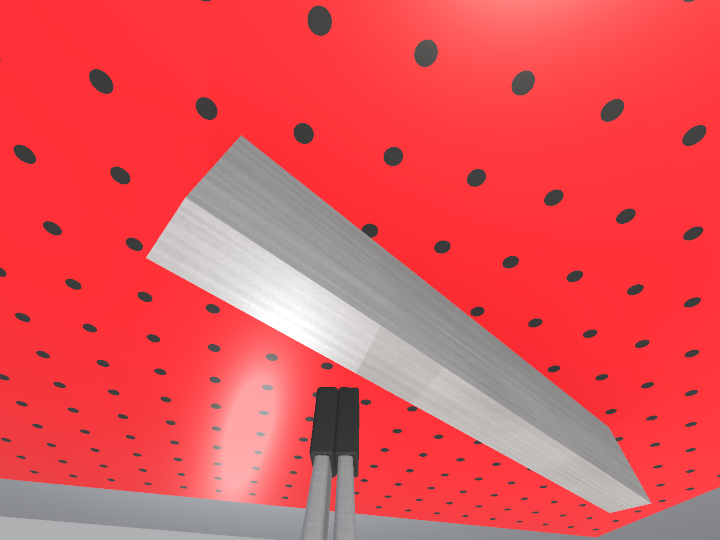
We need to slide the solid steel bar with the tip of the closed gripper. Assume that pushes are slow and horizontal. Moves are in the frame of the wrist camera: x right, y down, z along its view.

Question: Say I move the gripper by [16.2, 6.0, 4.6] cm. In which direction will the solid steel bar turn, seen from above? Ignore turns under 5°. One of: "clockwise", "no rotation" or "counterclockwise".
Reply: no rotation

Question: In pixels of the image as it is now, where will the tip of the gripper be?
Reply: [660, 484]
